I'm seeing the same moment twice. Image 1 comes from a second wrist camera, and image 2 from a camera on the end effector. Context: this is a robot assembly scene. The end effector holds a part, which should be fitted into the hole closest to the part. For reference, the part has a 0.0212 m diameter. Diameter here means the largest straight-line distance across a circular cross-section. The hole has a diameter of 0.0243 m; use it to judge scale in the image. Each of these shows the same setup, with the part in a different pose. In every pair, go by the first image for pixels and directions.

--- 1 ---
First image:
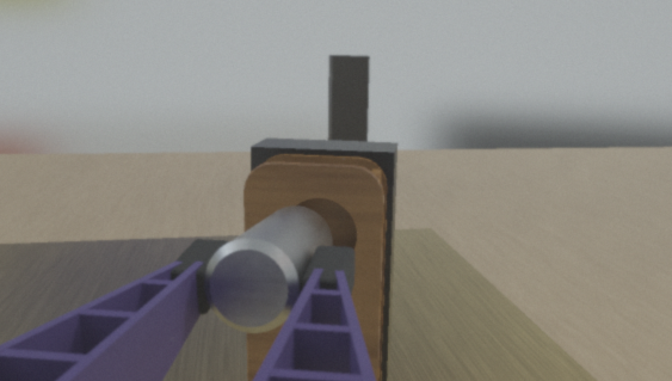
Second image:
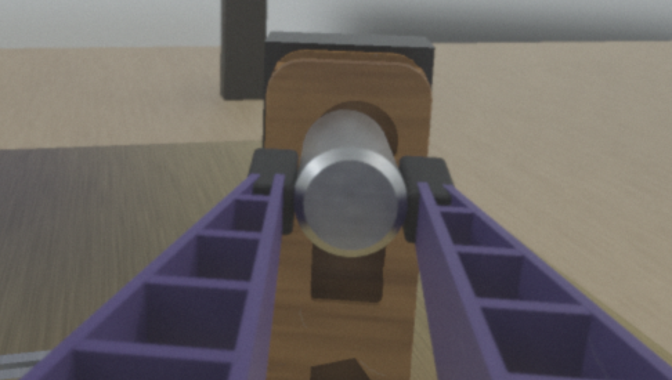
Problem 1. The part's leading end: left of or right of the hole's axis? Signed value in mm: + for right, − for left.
-3.3
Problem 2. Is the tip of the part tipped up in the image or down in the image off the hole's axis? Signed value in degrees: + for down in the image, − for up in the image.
5
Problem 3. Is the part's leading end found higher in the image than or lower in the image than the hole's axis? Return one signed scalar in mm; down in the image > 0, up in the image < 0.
-3.7
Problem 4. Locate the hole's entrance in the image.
(319, 234)
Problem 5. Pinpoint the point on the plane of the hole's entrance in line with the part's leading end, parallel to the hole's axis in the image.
(309, 223)

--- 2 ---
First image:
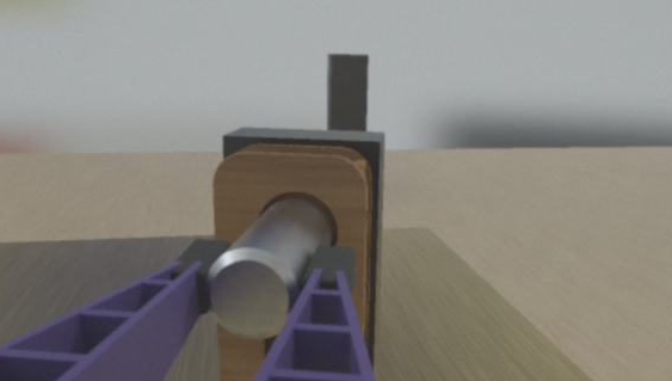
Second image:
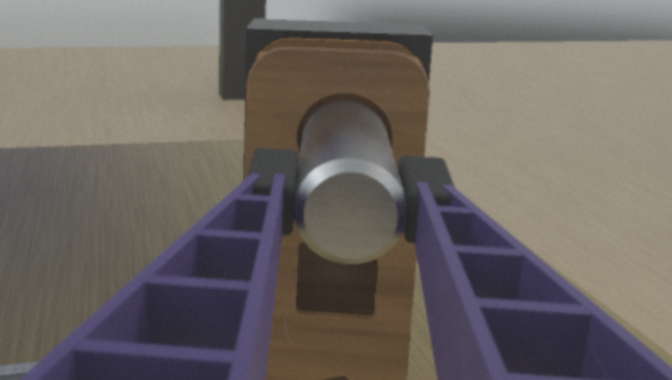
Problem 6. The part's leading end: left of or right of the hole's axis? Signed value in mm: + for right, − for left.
0.0
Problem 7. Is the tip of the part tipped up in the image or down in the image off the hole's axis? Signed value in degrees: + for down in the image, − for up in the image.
0
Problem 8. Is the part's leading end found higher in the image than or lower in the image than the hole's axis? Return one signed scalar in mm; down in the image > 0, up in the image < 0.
0.0
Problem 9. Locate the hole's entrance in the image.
(296, 231)
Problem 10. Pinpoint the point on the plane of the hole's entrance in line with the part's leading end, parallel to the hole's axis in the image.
(296, 231)

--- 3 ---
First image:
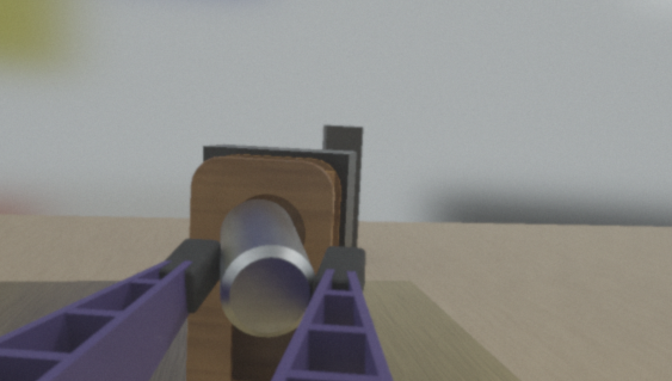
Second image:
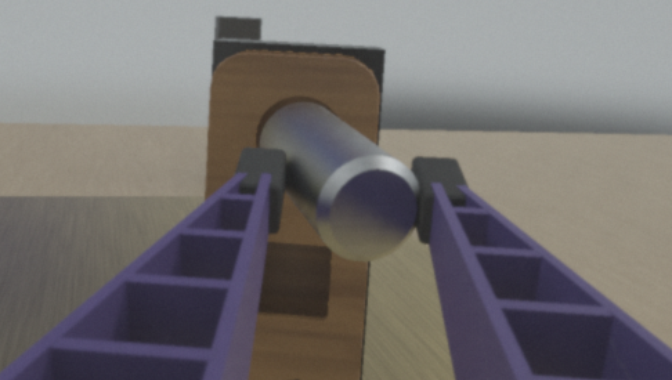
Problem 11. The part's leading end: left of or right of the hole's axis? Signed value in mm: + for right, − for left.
0.1
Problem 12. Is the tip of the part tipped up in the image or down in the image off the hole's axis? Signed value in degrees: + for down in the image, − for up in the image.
-6
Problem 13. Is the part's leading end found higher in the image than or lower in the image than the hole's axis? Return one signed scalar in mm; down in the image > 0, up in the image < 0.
-1.9
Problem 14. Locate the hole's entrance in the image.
(267, 232)
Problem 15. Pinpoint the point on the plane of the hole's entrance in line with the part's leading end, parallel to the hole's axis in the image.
(267, 226)
